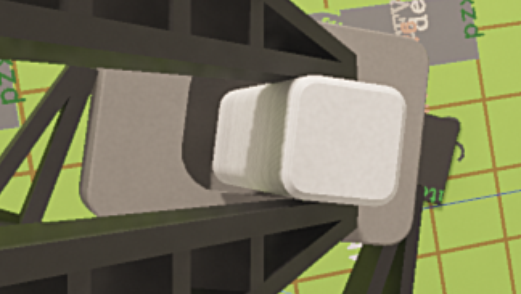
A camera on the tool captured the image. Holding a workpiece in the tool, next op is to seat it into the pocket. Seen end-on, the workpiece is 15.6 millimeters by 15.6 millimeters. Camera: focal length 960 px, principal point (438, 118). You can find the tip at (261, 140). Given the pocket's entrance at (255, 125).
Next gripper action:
It's lined up and straight, so push it straight in.
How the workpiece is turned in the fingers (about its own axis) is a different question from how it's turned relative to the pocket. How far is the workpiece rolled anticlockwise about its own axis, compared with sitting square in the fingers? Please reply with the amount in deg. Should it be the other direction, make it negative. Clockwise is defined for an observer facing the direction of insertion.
-6.9
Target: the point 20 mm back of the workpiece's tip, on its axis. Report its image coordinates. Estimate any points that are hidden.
(295, 141)
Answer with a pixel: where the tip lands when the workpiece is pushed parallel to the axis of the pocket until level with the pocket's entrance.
(259, 140)
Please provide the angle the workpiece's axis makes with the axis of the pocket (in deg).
0.1°
